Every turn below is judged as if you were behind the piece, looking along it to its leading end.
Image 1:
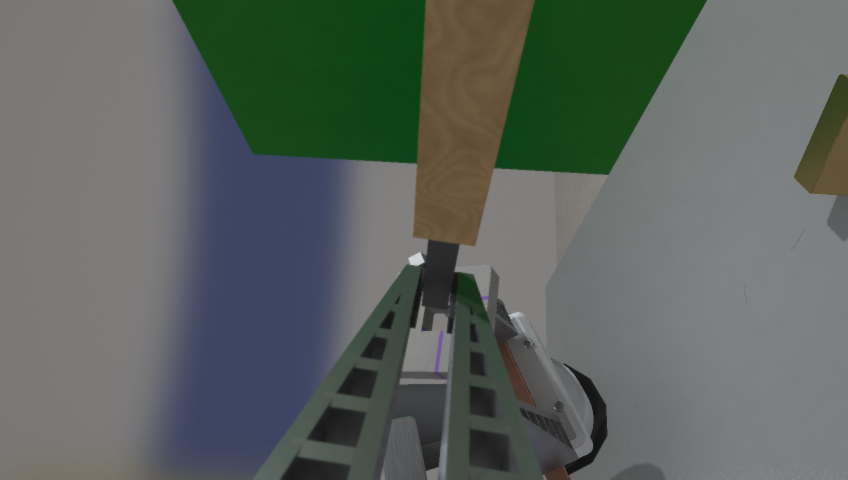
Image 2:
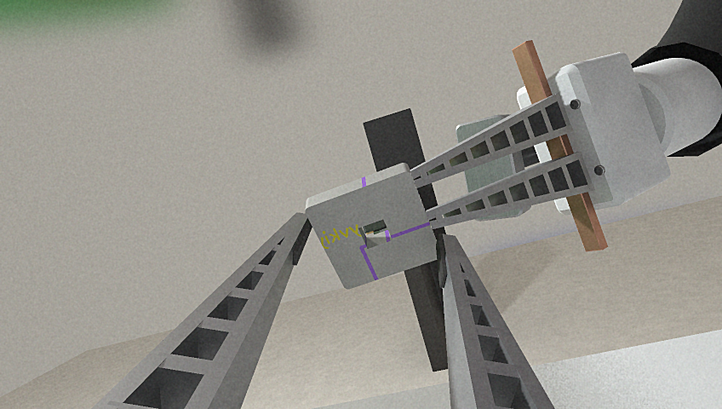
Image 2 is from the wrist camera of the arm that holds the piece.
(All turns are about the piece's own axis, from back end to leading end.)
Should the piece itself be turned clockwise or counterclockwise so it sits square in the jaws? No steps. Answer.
Clockwise
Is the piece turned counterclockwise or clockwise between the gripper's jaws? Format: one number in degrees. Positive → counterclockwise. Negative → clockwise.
28
